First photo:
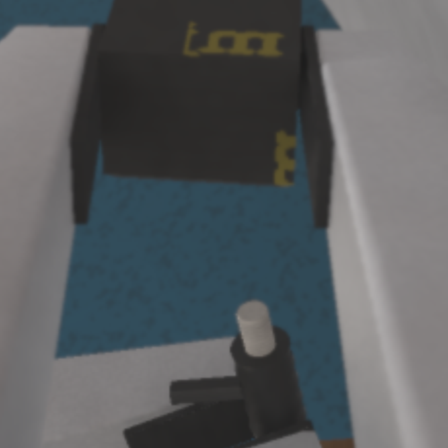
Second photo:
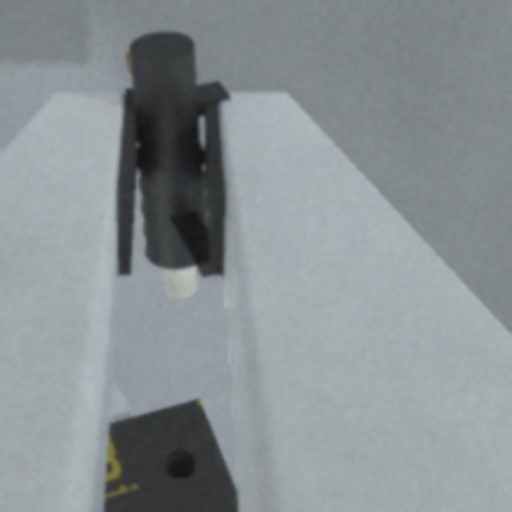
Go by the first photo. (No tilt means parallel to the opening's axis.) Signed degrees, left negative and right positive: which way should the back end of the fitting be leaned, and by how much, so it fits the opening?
-12°
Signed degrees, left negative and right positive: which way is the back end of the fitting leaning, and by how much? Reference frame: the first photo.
+12°
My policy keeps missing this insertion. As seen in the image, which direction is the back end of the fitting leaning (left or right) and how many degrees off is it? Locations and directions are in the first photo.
Right, 12 degrees
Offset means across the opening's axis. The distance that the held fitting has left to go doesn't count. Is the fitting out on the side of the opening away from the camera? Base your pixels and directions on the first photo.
Yes
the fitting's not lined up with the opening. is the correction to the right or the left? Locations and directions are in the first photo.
to the left
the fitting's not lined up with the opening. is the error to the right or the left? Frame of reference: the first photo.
to the right
